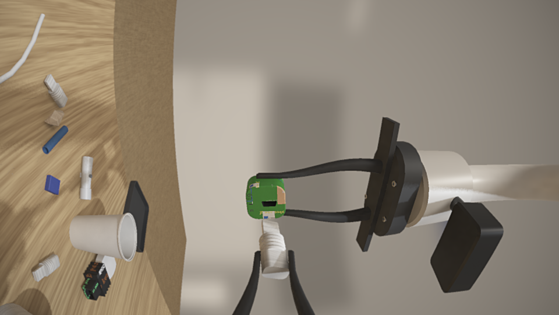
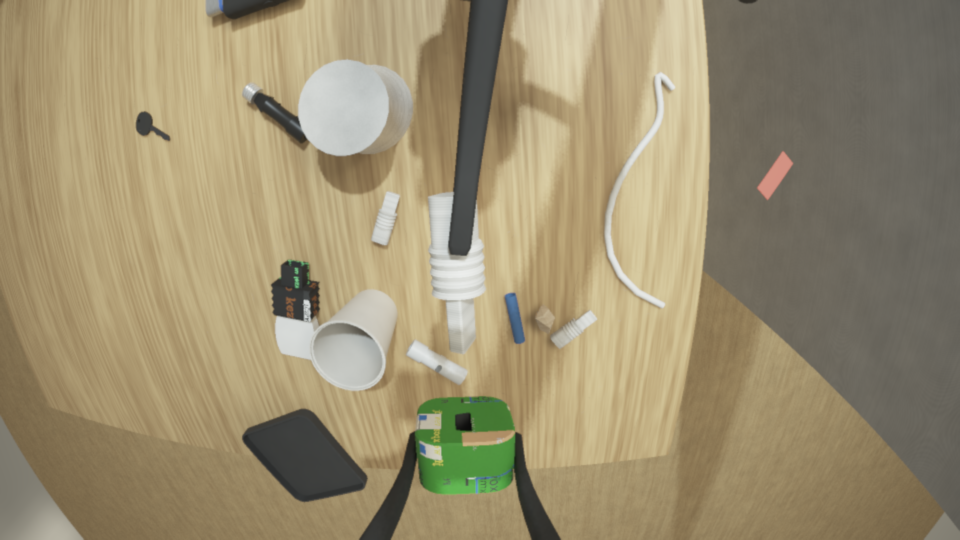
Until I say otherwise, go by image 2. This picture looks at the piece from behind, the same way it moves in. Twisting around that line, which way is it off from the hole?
Clockwise.

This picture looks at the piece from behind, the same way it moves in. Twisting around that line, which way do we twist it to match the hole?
Counterclockwise.

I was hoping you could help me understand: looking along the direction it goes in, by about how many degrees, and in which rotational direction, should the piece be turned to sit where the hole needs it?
21° counterclockwise

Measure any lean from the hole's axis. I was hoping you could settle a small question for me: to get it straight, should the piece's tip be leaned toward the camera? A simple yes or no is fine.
Yes

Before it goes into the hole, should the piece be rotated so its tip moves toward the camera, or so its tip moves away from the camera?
It should be rotated so its tip moves toward the camera.

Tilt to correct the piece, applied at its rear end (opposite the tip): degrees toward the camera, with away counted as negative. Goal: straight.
-4°

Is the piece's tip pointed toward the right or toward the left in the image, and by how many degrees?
Toward the right, 3°

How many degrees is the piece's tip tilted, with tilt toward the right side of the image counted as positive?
3°

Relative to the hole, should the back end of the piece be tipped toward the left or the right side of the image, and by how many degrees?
Toward the right side, 3 degrees
